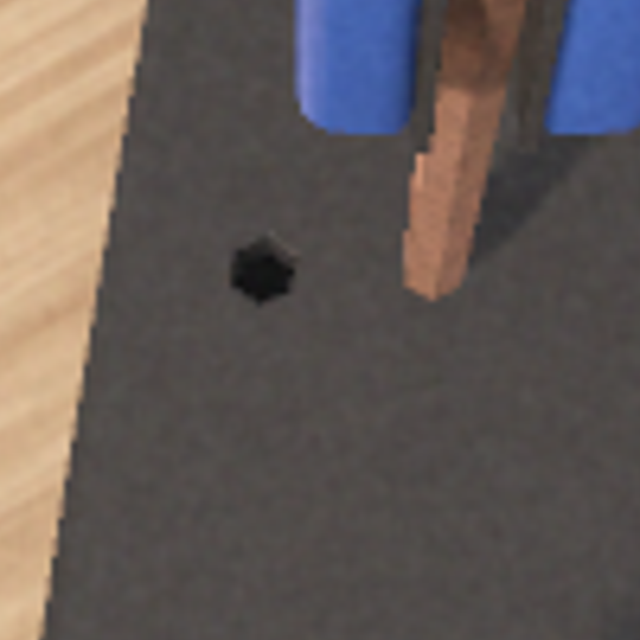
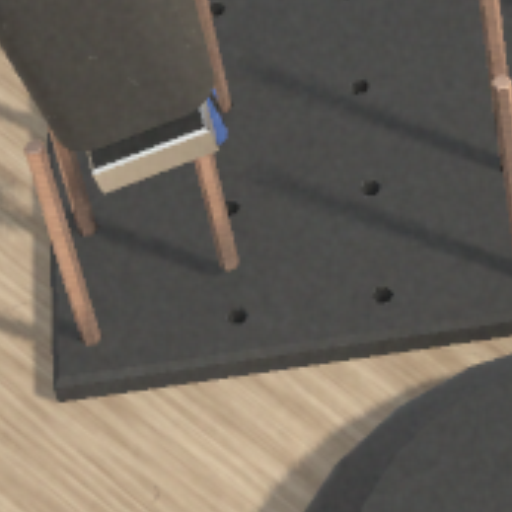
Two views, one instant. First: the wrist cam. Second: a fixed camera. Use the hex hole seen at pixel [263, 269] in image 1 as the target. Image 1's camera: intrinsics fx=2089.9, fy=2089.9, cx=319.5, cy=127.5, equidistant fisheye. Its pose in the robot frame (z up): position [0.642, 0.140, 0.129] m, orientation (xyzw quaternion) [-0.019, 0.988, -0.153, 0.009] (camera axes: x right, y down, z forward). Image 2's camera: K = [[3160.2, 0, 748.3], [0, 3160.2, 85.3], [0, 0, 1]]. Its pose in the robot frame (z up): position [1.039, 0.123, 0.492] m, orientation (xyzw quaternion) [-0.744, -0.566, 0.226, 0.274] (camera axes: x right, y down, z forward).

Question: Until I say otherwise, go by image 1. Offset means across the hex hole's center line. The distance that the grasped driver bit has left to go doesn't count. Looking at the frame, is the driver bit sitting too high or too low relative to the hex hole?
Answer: Too low
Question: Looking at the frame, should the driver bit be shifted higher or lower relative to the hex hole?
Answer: Higher
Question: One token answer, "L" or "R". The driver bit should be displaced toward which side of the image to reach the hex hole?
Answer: L
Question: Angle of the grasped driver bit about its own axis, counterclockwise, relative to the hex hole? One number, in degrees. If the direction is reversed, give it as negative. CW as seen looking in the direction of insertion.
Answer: 8
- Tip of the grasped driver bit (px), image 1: [432, 270]
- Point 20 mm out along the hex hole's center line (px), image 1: [249, 177]
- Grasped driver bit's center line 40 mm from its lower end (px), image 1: [472, 37]
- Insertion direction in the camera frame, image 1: [0.01, 0.30, 0.95]
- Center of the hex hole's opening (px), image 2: [237, 315]
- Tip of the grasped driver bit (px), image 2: [229, 264]
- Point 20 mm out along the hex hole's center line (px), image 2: [221, 251]
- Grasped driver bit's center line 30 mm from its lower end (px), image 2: [205, 165]
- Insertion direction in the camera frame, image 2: [0.03, 0.66, 0.75]
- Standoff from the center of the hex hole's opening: 3.5 mm
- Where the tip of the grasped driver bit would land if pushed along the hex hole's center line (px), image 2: [232, 275]
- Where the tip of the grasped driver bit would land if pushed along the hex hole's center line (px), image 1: [430, 284]
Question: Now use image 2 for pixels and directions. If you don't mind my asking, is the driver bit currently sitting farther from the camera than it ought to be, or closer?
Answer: farther
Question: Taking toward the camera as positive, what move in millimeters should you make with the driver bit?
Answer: 10.1 mm
